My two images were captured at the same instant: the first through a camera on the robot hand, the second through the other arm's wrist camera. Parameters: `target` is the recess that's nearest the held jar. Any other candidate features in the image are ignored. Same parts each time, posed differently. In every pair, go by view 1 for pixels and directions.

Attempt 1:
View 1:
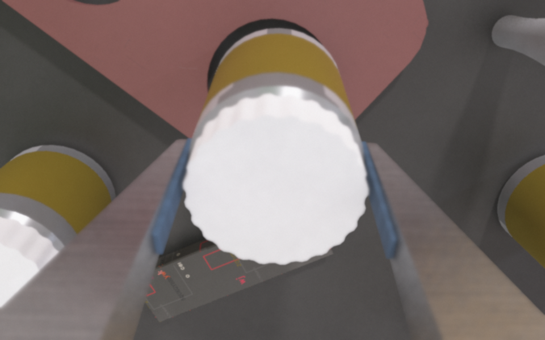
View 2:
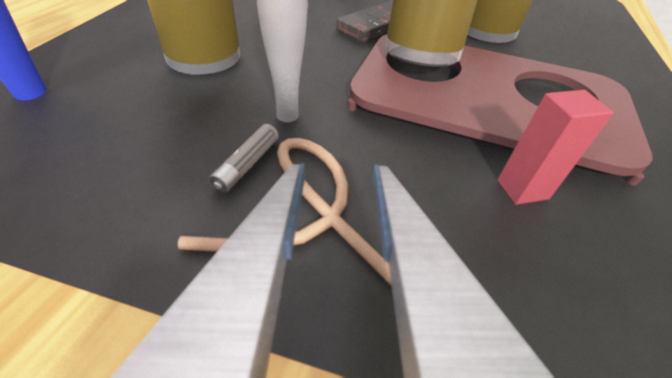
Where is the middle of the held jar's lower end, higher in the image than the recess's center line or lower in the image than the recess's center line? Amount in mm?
1 mm lower
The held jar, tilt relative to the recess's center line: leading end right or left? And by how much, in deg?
5° right
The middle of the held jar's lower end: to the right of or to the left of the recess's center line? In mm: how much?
2 mm right
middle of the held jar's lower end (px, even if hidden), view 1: (277, 90)
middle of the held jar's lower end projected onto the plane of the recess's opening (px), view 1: (276, 87)

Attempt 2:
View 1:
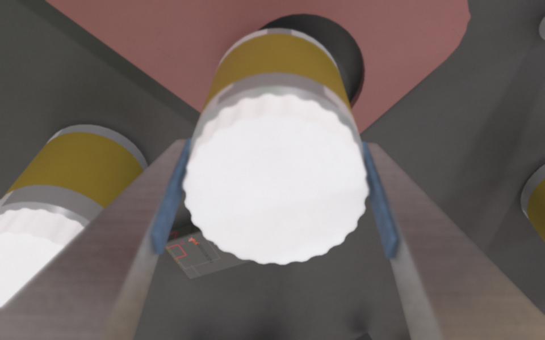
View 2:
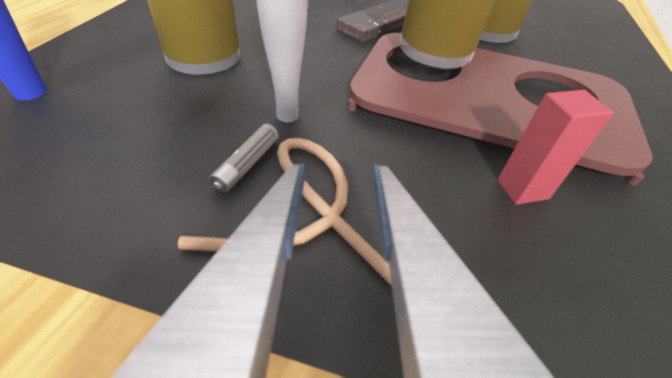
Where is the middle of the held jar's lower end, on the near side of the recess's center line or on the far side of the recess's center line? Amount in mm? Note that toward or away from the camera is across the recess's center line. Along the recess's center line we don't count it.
2 mm to the far side
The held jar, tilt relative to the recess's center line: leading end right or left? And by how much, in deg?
0°
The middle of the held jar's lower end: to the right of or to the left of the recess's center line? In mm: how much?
9 mm left
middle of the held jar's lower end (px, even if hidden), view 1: (277, 90)
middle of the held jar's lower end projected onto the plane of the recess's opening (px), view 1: (277, 85)

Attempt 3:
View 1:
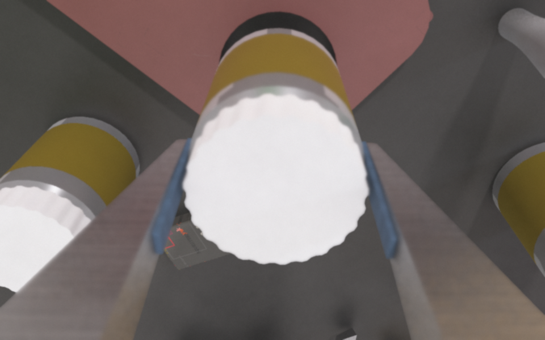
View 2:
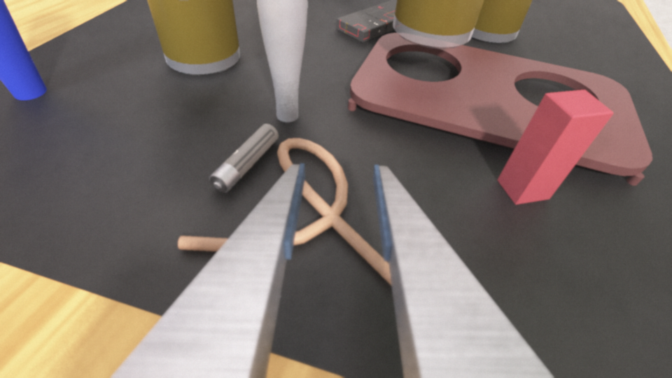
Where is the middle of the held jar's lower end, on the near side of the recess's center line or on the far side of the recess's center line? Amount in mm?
0 mm
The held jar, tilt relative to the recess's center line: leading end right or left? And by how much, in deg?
0°
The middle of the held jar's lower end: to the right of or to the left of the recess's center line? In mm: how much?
0 mm
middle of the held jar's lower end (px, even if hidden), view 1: (277, 90)
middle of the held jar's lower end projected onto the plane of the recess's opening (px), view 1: (277, 72)

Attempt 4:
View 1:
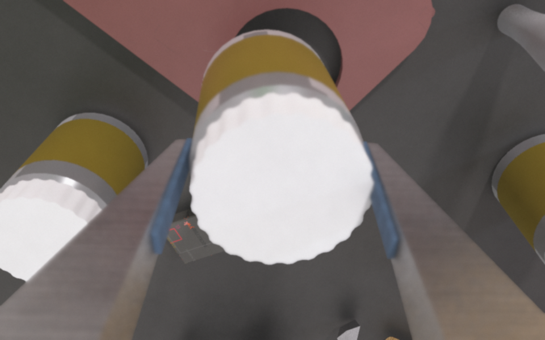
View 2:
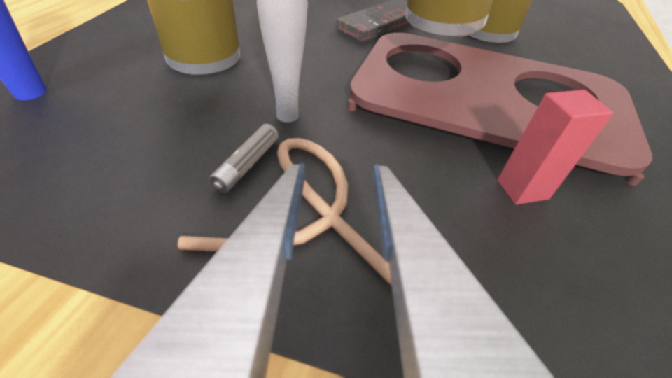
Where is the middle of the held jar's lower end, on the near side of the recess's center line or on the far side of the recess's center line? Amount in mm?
0 mm
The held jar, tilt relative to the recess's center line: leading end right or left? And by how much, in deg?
4° left
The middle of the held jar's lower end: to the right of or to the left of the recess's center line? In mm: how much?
8 mm left
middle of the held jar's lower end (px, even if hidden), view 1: (265, 92)
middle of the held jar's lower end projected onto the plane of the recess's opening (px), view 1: (266, 69)

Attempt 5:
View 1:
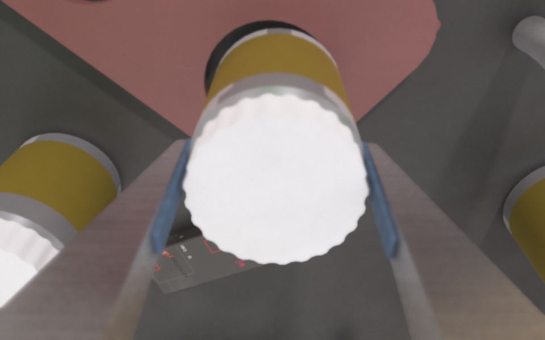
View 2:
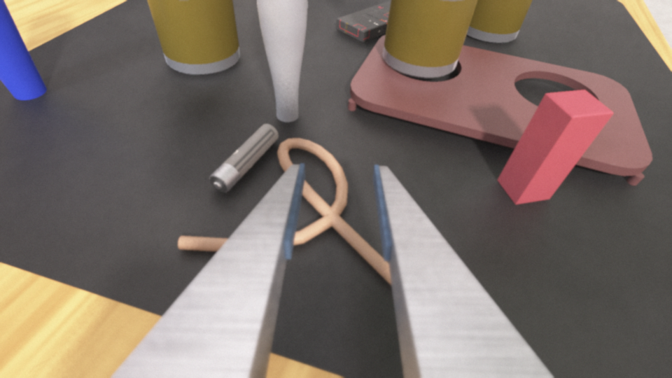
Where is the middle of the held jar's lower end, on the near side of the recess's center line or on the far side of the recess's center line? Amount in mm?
1 mm to the far side
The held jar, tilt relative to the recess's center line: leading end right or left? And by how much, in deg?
0°
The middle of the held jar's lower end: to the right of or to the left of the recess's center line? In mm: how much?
3 mm right
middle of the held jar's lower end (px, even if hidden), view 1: (277, 90)
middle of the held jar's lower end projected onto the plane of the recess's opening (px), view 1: (277, 90)

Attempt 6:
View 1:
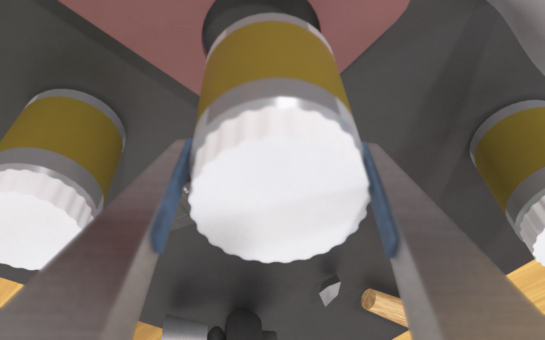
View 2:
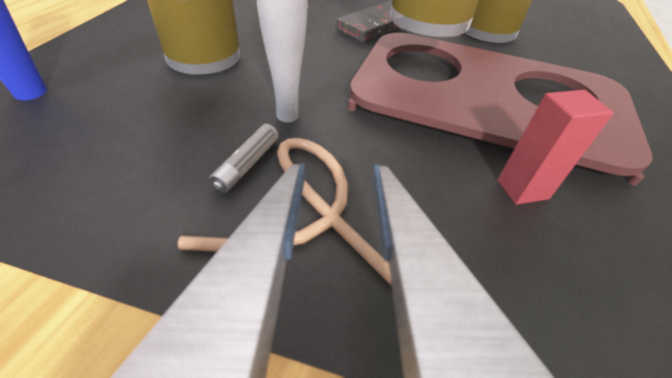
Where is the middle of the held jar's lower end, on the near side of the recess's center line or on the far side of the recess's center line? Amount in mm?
1 mm to the far side
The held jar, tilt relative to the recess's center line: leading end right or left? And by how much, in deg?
0°
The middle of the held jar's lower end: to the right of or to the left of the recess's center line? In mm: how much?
3 mm right
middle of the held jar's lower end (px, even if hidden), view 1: (270, 74)
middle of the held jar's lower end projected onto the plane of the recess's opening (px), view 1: (268, 44)
